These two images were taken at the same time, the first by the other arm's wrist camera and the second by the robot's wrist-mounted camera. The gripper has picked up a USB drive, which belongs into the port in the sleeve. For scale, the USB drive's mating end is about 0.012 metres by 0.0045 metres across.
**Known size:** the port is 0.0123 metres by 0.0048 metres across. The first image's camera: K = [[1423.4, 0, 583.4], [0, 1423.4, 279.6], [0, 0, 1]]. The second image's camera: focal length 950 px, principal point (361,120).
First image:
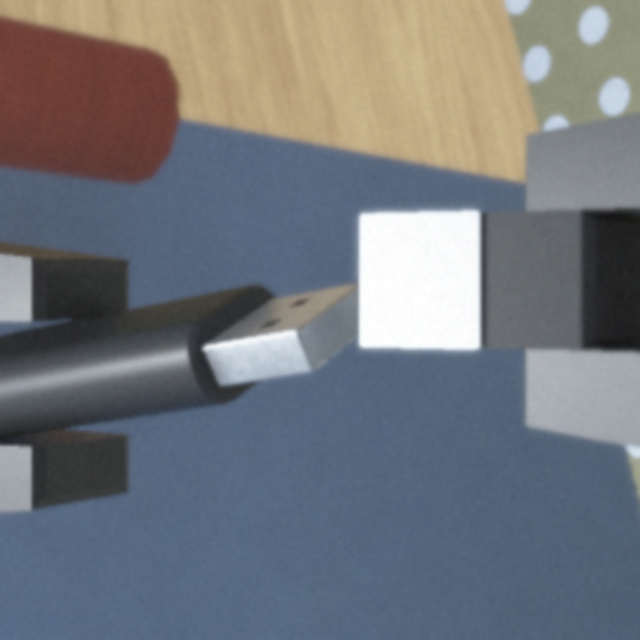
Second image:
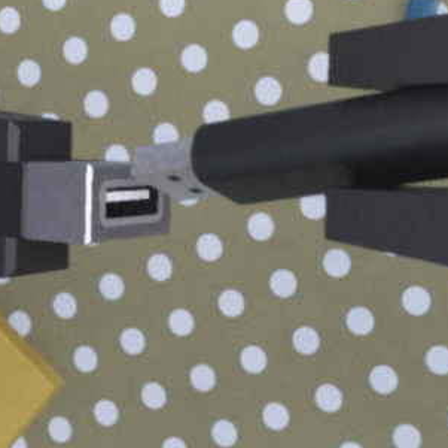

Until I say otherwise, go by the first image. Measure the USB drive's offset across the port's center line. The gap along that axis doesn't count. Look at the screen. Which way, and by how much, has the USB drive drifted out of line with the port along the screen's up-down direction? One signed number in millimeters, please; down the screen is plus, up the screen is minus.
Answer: +4.6 mm
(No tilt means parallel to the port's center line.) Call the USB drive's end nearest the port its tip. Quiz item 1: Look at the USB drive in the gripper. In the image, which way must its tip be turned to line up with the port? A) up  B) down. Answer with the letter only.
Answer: B
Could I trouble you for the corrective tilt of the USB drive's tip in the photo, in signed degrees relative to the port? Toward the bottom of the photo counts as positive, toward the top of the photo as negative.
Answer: +9°
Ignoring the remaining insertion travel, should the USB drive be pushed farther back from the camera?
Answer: Yes.
